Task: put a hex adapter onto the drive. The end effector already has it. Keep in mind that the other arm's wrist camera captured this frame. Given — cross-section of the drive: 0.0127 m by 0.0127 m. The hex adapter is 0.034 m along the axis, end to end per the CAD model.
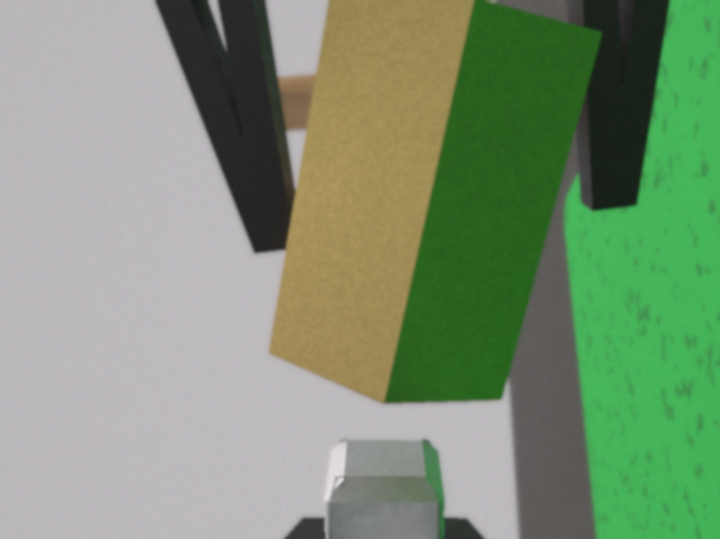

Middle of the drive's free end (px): [384, 457]
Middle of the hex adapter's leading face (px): [386, 355]
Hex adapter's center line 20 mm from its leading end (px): [429, 160]
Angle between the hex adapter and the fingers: 19°
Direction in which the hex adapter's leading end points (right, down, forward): [-0.20, 0.93, 0.31]
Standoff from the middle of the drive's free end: 13 mm
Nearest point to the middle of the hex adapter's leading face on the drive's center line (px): [384, 343]
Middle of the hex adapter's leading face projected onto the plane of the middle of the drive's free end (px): [386, 473]
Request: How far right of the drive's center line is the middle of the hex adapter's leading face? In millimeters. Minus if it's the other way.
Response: 0
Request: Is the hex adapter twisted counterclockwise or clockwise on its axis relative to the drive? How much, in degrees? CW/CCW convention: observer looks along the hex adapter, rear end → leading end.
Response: 2° clockwise
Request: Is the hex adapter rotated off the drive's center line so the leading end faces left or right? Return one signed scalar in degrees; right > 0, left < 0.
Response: -12
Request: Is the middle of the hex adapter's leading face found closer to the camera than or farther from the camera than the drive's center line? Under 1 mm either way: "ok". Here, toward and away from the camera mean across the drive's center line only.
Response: Closer
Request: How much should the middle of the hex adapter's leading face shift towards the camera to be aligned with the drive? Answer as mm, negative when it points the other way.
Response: -4
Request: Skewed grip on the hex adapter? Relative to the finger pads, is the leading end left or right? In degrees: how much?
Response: 19° left
